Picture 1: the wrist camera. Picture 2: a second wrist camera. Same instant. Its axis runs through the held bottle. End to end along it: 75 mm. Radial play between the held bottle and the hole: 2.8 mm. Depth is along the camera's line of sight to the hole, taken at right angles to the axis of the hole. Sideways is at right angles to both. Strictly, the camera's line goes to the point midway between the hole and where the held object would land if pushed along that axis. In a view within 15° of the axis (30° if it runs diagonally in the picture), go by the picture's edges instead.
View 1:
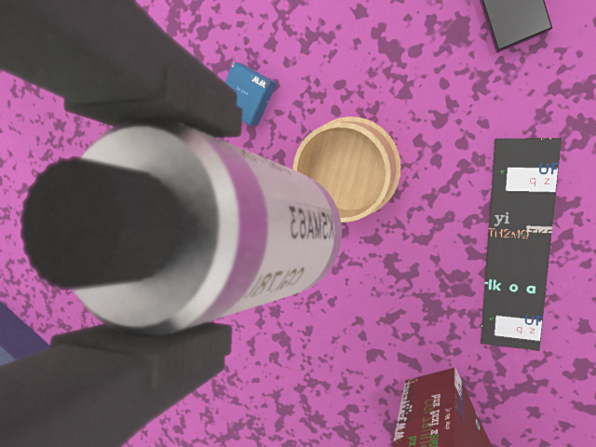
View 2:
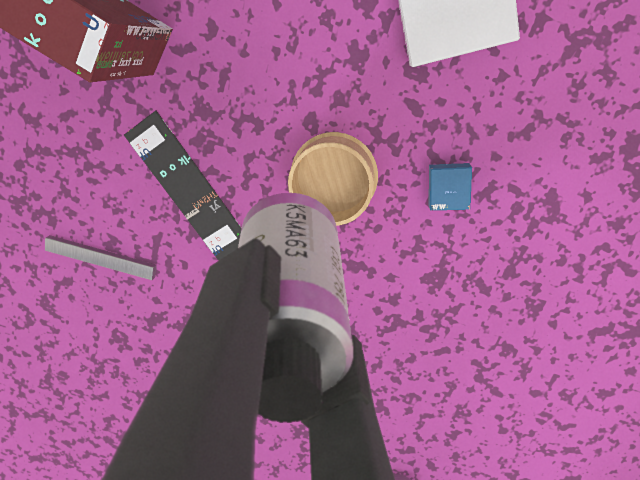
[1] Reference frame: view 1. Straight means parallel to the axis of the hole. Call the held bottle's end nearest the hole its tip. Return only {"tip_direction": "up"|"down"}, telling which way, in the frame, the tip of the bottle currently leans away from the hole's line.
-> {"tip_direction": "down"}

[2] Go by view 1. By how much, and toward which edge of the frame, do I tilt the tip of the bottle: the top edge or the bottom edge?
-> 13.6° toward the top edge

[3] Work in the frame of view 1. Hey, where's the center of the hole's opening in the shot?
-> (339, 173)

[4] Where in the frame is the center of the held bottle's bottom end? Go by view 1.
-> (284, 232)

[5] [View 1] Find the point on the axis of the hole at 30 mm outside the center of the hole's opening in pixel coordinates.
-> (321, 183)

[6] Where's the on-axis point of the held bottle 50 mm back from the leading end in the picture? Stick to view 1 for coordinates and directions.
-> (182, 228)

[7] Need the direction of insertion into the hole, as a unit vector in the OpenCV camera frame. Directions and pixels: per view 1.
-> [0.33, -0.23, 0.92]

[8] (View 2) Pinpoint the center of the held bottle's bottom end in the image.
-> (289, 232)

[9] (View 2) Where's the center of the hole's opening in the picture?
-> (330, 185)

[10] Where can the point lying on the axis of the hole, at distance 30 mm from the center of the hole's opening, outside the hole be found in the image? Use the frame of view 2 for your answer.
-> (323, 202)

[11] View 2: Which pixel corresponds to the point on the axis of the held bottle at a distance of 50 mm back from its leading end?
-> (287, 326)

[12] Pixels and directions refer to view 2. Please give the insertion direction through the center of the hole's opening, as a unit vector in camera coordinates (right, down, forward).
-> [0.13, -0.36, 0.92]

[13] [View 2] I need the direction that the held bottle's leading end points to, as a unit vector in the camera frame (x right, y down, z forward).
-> [-0.04, -0.55, 0.83]

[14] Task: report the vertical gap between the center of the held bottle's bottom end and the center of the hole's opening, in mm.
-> 80.0 mm

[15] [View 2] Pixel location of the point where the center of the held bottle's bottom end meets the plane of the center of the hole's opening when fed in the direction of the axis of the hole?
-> (317, 178)

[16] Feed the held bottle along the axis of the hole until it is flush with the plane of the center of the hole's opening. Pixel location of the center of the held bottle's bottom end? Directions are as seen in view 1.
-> (347, 188)
